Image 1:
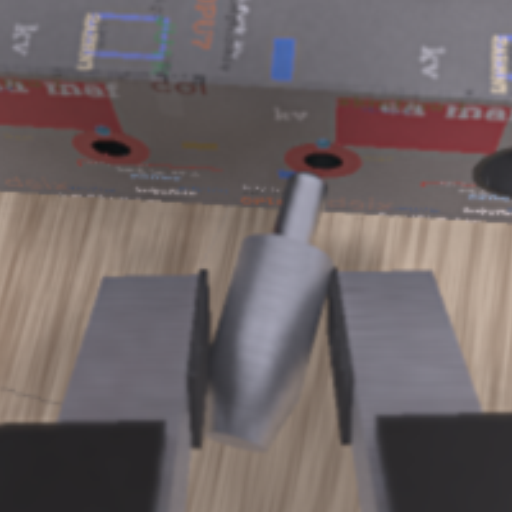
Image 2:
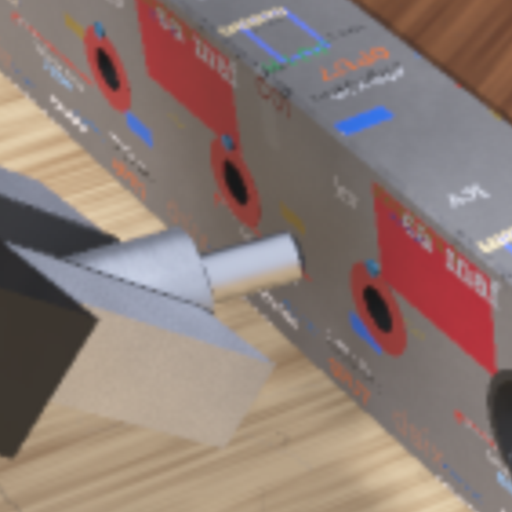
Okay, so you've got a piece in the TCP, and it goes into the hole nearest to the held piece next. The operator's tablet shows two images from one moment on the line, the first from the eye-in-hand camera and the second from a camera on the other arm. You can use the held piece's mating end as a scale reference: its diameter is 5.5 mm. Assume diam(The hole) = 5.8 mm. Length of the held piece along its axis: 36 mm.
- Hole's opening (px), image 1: (323, 160)
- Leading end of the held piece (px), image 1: (309, 178)
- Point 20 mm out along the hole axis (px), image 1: (313, 293)
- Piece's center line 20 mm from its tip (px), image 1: (269, 320)
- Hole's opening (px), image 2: (378, 309)
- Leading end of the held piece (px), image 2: (298, 253)
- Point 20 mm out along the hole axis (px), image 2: (211, 382)
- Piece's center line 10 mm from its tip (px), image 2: (205, 279)
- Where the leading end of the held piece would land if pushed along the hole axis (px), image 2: (363, 226)
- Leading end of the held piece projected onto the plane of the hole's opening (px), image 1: (313, 125)
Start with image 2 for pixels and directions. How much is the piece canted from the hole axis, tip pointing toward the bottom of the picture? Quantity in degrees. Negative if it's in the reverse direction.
7
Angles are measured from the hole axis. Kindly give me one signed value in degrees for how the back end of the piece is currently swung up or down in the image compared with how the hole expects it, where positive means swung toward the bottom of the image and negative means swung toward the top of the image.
-7°
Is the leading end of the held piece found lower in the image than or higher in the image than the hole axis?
Higher
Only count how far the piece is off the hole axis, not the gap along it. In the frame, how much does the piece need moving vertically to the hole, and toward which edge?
8.9 mm, toward the bottom edge
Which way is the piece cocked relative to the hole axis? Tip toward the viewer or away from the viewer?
Toward
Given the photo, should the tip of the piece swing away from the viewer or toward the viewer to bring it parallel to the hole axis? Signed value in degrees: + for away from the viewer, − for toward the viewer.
7
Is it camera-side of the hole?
Yes.
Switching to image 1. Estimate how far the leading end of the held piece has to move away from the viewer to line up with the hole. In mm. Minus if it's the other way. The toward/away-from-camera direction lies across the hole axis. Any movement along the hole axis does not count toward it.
10.5
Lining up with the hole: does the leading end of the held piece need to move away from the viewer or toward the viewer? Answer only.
Away
